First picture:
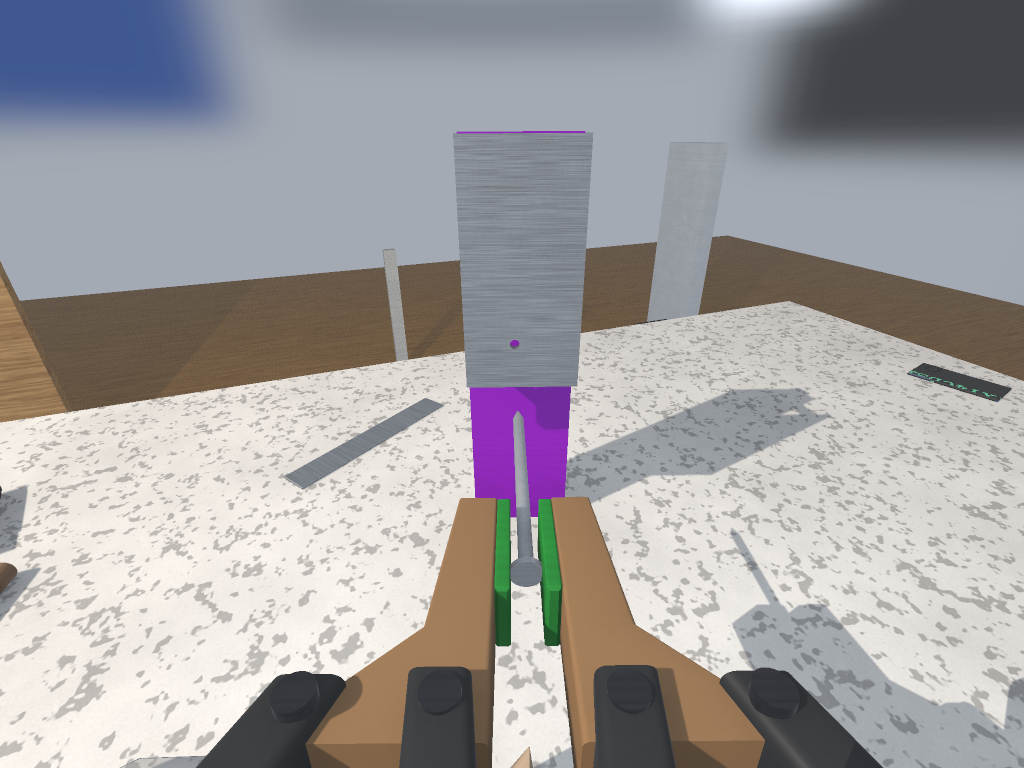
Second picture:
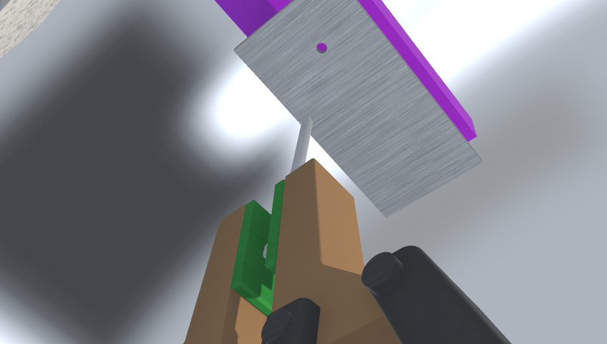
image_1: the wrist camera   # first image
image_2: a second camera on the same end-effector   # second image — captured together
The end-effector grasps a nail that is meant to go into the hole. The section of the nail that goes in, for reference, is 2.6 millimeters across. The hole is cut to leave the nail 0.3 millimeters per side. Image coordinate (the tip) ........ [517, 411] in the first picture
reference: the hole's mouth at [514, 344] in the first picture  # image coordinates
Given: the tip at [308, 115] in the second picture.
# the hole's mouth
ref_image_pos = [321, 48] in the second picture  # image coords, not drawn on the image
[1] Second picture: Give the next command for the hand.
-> It's lined up and straight, so push it straight in.
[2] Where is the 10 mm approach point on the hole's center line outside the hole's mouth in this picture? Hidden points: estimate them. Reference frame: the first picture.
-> [515, 356]
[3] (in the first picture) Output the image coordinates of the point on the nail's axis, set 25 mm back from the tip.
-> [521, 473]
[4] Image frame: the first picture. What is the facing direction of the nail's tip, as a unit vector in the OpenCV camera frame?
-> [-0.02, -0.46, 0.89]
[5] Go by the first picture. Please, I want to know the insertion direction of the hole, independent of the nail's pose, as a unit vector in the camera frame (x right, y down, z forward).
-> [-0.02, -0.46, 0.89]
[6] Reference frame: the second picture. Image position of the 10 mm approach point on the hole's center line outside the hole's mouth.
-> [319, 61]
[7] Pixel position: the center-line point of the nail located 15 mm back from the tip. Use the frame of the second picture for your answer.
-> [302, 147]
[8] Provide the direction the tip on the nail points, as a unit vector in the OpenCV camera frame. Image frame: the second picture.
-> [0.10, -0.54, 0.83]
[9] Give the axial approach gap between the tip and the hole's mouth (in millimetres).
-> 43.9
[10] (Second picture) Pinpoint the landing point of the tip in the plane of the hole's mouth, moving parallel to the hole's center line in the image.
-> [322, 48]
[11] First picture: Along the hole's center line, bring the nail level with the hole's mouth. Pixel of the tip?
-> [514, 344]
